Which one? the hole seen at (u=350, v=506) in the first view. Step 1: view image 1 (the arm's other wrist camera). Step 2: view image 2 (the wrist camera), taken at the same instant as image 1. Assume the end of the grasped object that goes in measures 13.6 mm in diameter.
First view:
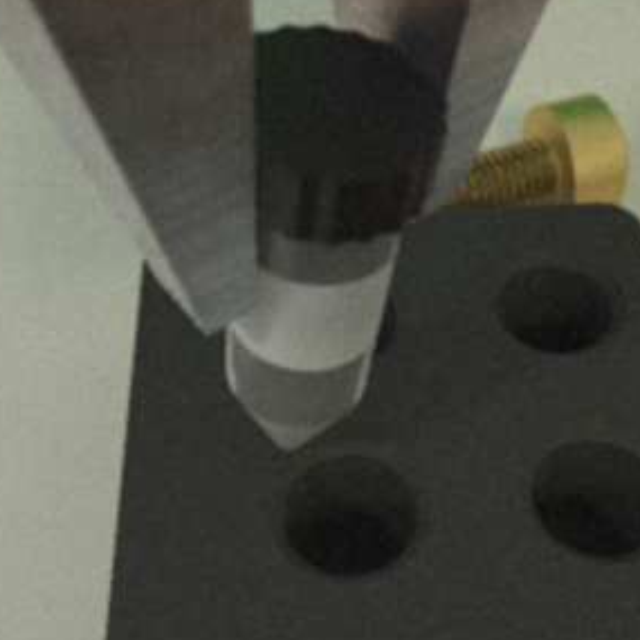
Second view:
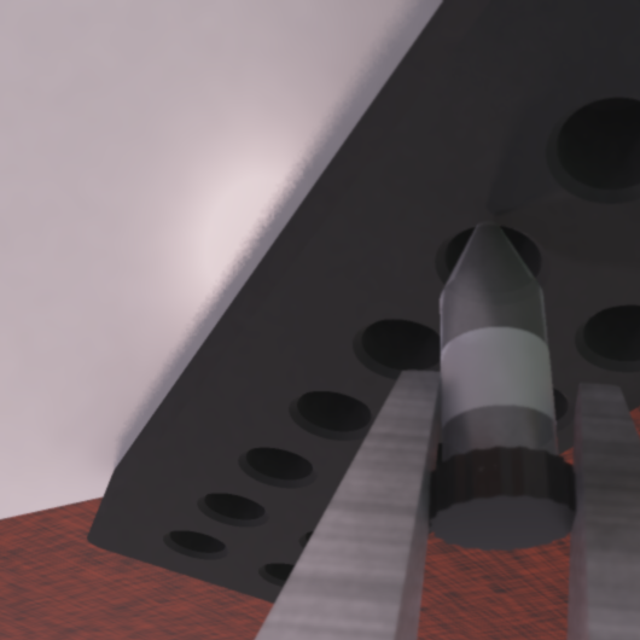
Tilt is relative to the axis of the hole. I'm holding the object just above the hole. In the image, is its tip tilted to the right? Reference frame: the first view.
No
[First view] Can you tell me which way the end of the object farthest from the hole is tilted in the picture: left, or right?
Right
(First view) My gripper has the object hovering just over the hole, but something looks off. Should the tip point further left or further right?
Further right.
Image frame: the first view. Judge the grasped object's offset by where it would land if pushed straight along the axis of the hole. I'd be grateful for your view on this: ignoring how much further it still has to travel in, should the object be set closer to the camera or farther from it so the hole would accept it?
closer
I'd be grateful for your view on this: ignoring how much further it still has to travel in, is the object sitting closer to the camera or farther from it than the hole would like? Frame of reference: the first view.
farther
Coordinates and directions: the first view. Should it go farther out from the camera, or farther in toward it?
Farther in toward the camera, 8.3 mm.
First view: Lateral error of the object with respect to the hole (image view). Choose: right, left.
Left
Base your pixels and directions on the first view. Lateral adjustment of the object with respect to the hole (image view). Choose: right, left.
Right
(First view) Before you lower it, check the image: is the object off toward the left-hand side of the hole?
Yes
